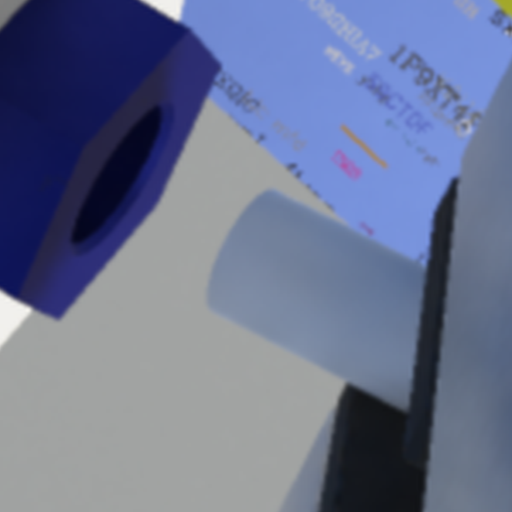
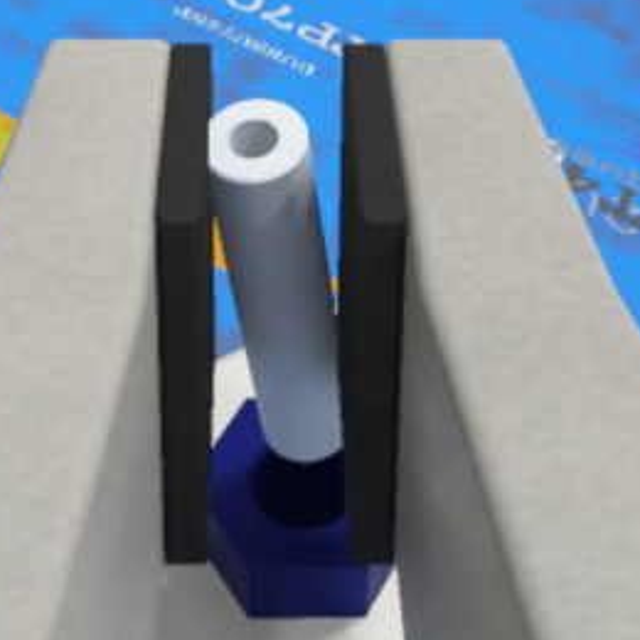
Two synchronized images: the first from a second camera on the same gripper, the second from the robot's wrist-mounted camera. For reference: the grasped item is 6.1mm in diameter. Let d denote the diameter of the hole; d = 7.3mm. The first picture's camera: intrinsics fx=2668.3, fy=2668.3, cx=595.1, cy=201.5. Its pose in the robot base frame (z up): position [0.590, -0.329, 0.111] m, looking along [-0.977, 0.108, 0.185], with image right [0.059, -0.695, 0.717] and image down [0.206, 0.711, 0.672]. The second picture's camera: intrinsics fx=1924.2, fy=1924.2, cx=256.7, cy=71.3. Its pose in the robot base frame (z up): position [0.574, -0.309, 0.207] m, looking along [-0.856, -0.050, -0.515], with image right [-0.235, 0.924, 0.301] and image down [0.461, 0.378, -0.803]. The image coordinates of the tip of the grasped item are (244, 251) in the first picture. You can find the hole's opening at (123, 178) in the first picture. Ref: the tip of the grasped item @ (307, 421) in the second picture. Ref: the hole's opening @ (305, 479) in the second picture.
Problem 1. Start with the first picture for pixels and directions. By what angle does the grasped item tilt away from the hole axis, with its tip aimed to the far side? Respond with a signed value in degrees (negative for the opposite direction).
7

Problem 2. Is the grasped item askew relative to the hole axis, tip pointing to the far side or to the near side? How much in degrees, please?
7 degrees to the far side

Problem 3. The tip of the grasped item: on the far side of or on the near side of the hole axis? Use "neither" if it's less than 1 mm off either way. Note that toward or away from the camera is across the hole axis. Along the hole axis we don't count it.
neither

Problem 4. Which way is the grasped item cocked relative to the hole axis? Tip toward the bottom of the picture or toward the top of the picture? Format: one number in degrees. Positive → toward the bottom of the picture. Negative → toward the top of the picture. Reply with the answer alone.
4

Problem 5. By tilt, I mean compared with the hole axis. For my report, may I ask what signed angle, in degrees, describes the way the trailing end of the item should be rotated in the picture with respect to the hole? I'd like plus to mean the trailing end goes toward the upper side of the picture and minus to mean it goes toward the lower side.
-4°
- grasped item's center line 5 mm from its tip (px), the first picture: (340, 300)
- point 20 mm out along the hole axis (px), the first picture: (504, 411)
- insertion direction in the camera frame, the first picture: [-0.85, -0.51, 0.10]
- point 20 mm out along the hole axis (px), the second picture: (310, 291)
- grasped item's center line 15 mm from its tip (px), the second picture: (282, 289)
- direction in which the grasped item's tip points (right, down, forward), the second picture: [0.12, 0.67, 0.73]
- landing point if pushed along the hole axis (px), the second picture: (306, 476)
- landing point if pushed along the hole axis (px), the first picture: (125, 178)
